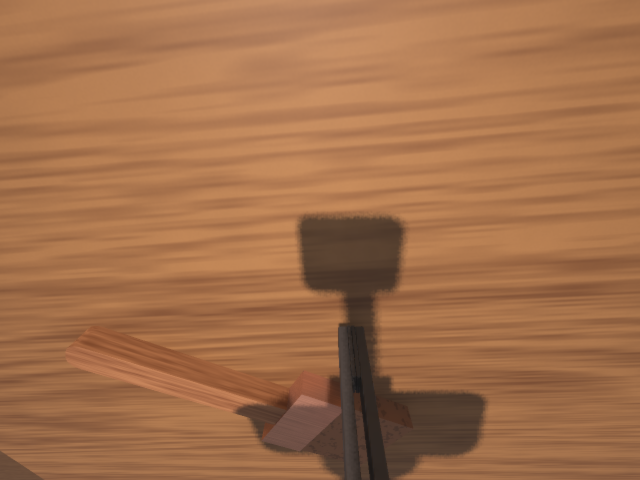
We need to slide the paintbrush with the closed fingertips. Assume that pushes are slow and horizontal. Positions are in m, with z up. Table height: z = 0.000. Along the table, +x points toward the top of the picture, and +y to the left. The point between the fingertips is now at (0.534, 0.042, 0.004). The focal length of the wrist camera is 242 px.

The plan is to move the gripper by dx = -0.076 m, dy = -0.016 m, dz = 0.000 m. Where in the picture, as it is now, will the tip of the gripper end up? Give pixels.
(368, 419)

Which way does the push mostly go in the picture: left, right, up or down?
down

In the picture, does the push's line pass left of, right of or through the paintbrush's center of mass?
Right of it

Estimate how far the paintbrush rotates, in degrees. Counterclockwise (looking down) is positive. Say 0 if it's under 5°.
-15

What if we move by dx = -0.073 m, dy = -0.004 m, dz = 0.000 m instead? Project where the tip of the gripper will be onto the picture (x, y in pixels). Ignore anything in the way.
(349, 416)
